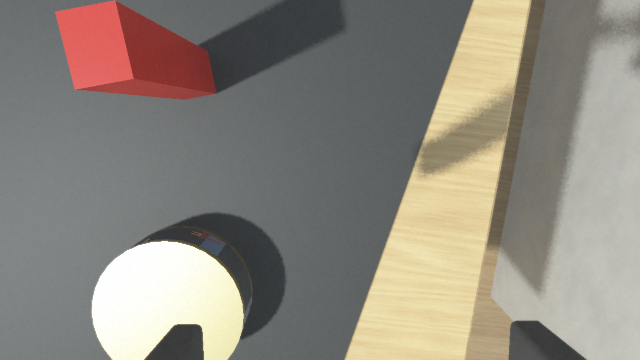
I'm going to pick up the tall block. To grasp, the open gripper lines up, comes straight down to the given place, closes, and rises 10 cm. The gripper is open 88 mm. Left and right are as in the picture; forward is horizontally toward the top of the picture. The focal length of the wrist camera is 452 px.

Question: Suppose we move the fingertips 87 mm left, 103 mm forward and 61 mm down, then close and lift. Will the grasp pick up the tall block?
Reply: Yes

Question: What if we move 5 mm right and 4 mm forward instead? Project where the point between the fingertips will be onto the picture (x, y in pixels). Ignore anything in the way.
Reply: [374, 338]
